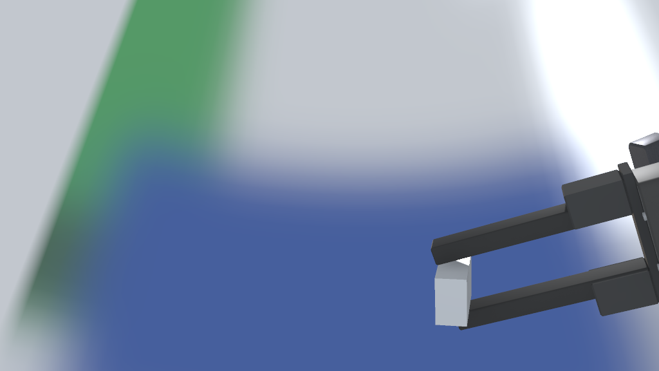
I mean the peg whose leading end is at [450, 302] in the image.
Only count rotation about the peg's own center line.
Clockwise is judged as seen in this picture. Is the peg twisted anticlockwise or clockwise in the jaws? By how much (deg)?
Clockwise, 18°

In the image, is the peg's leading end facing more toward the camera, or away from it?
Toward
